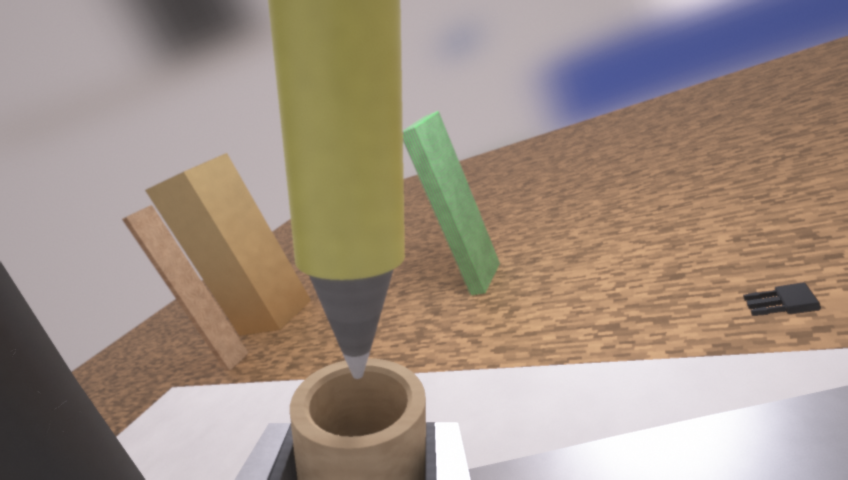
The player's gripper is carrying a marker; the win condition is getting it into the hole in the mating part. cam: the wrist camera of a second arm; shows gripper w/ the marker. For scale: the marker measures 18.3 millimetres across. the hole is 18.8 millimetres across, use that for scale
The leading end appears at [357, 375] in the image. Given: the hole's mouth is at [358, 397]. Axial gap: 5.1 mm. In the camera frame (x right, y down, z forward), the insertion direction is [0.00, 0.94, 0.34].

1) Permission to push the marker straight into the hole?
Yes. It's lined up and straight, so slide it straight in.
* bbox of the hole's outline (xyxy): [308, 368, 407, 432]
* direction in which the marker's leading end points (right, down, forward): [0.00, 0.94, 0.34]
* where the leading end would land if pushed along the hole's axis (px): [359, 397]
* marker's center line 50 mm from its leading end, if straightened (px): [341, 97]
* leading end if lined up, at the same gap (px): [357, 375]
